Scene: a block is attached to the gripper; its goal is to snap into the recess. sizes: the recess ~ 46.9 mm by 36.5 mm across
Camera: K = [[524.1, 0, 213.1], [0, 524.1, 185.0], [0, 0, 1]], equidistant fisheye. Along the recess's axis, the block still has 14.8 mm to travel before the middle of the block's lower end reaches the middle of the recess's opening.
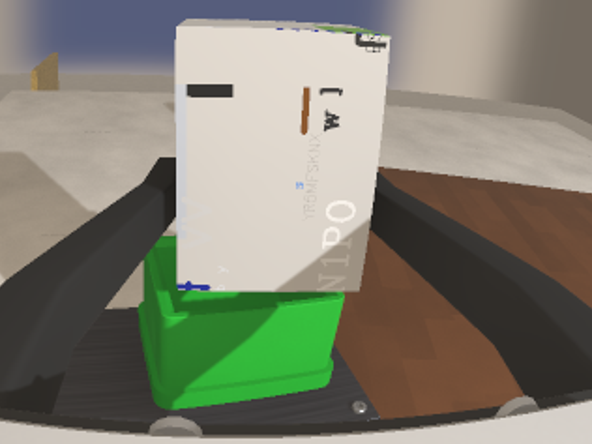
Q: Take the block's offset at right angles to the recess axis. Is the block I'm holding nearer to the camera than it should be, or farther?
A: It's nearer than it should be.
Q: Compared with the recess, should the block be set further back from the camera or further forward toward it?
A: Further back
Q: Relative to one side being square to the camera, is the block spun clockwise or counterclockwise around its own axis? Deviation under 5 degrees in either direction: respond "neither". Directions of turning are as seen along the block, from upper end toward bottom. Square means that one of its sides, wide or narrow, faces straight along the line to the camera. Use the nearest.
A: counterclockwise
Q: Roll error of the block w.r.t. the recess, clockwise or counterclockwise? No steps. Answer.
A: clockwise
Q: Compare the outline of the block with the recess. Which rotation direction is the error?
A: Clockwise
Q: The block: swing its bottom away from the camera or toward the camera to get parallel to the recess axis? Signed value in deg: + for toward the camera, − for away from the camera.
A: -3
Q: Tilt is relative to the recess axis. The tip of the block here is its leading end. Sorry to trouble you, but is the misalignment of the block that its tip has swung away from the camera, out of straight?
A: No
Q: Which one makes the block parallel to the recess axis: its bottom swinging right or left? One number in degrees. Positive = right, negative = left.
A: -3
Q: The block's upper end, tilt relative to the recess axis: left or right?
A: left
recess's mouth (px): [238, 266]
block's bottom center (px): [264, 258]
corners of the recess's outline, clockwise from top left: [156, 242], [287, 234], [330, 292], [175, 308]
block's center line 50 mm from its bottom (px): [274, 71]
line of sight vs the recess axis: 58 degrees
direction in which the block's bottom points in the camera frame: [-0.02, 0.94, 0.35]
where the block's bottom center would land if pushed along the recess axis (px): [258, 302]
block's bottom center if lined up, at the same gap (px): [243, 225]
